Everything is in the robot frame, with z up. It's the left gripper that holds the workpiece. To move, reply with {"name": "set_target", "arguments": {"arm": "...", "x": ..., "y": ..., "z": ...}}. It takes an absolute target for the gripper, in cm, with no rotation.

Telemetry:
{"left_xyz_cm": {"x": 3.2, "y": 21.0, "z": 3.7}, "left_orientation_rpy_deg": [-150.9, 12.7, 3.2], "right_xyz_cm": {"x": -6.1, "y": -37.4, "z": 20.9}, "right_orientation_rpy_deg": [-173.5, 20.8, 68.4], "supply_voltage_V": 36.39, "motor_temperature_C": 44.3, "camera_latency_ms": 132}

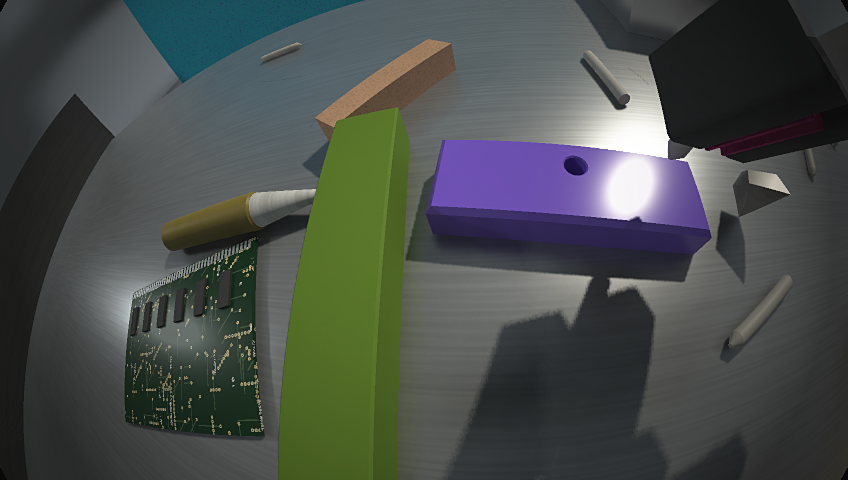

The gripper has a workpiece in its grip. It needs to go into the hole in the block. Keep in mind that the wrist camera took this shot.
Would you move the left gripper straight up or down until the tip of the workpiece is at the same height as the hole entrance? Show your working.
Now at {"x": 3.2, "y": 21.0, "z": 3.7}
Move by {"x": 0.0, "y": 0.0, "z": -1.1}
x: 3.2 + 0.0 = 3.2
y: 21.0 + 0.0 = 21.0
z: 3.7 - 1.1 = 2.6
Answer: {"name": "set_target", "arguments": {"arm": "left", "x": 3.2, "y": 21.0, "z": 2.6}}
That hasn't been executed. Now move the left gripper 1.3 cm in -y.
{"name": "set_target", "arguments": {"arm": "left", "x": 3.2, "y": 19.7, "z": 3.7}}
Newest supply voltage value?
36.39 V
